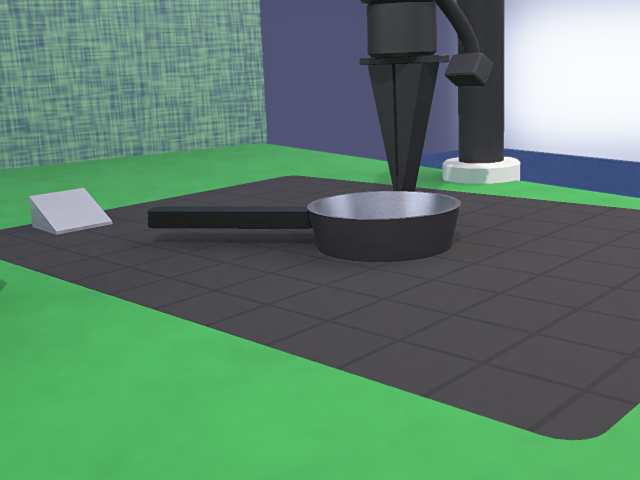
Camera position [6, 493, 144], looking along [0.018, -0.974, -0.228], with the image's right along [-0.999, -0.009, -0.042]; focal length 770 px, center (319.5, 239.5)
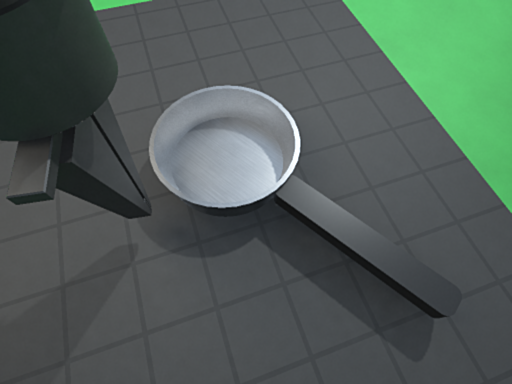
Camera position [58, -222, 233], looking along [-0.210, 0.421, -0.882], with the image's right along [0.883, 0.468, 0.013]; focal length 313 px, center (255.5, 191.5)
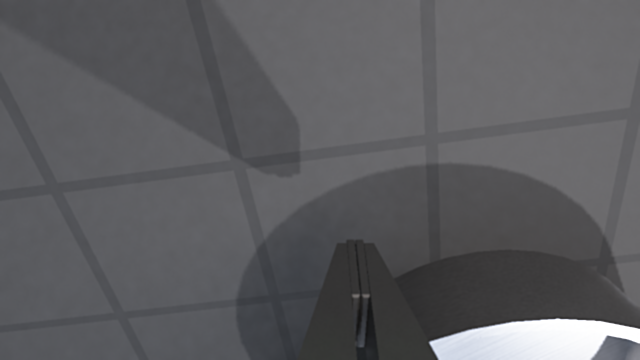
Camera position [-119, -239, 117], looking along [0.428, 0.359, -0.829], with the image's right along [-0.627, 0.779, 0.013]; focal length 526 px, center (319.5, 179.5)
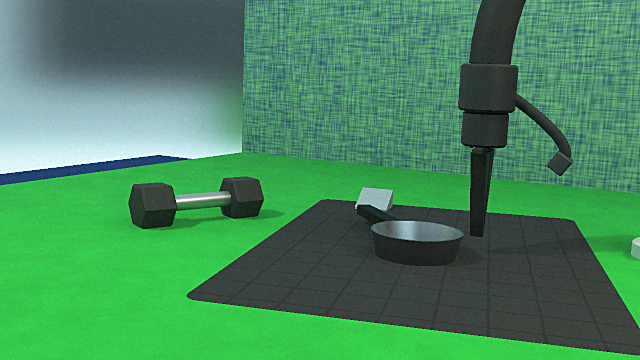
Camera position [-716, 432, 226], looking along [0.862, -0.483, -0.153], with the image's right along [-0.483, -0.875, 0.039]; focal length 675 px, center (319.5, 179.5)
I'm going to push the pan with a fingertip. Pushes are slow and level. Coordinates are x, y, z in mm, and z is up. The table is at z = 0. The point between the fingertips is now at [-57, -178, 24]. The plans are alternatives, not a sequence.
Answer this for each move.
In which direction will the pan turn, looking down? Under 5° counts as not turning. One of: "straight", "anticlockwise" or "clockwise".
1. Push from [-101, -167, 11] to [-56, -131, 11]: straight
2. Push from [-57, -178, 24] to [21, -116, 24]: anticlockwise
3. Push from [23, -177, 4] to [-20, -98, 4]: straight
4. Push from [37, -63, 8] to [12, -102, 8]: clockwise
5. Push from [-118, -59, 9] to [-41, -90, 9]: straight
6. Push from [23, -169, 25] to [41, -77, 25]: anticlockwise
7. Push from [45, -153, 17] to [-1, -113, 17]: straight
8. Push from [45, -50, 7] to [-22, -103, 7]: straight
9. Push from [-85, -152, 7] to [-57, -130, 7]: straight
